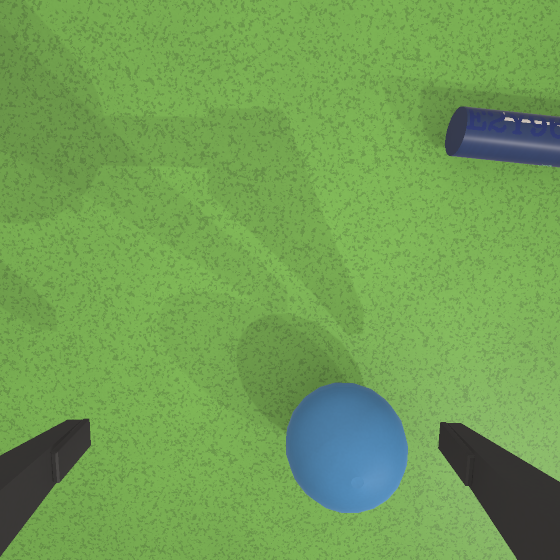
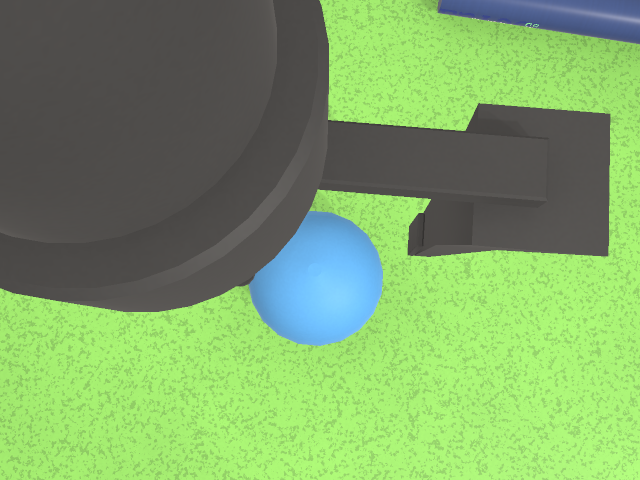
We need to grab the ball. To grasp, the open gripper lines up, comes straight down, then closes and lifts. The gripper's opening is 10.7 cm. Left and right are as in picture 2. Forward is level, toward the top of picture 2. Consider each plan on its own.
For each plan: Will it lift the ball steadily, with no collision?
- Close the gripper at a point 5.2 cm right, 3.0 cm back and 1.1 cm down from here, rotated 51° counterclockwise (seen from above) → No
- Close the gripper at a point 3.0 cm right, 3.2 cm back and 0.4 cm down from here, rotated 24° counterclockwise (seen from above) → No
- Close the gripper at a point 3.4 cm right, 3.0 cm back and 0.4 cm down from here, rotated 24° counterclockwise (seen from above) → No
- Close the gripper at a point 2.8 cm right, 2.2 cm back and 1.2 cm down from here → Yes
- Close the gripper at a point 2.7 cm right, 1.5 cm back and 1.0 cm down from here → Yes
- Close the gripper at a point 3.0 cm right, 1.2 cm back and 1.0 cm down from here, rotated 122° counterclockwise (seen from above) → Yes
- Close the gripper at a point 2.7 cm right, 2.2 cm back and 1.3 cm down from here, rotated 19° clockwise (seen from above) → Yes
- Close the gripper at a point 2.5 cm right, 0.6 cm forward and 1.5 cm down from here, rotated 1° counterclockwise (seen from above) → No
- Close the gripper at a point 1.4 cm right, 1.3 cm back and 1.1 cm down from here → Yes
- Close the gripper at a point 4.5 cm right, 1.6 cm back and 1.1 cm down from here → Yes
